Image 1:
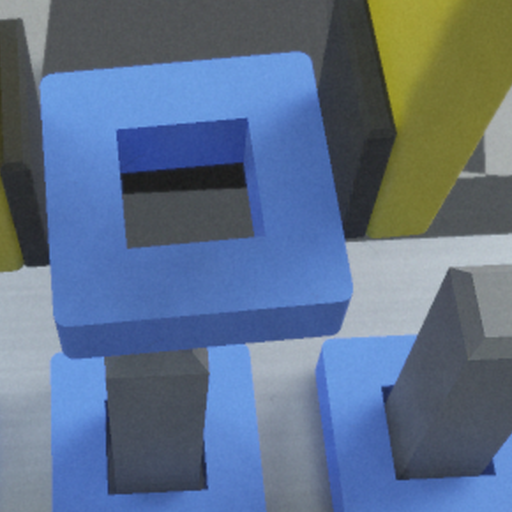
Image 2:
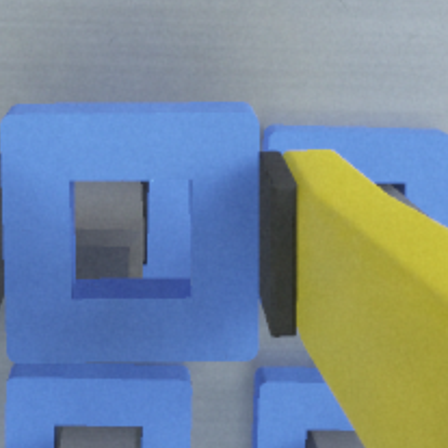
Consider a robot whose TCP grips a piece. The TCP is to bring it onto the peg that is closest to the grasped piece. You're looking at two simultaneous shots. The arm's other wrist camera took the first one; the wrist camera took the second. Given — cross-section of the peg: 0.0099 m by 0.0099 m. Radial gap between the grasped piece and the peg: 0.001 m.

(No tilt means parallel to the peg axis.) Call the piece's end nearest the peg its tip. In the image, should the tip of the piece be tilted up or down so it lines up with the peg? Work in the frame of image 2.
down

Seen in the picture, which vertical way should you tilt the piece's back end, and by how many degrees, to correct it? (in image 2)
Up, 2°

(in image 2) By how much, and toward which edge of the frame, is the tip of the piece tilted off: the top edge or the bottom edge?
2° toward the top edge

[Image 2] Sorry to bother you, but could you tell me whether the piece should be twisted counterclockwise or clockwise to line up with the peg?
Clockwise

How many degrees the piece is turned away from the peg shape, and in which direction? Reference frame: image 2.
2° counterclockwise

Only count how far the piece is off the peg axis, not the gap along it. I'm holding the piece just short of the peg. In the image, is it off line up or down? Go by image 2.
up

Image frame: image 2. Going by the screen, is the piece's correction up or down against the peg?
The correction is down on the screen.

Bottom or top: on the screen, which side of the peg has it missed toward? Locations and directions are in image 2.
top

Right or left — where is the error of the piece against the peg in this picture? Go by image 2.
Right

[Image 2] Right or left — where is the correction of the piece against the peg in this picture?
Left

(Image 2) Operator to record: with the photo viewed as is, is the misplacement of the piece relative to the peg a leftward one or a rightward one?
Rightward
